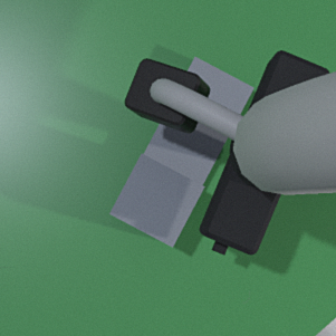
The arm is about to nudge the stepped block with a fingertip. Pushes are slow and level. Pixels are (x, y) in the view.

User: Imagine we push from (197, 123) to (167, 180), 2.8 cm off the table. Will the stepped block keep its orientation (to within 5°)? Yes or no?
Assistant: Yes
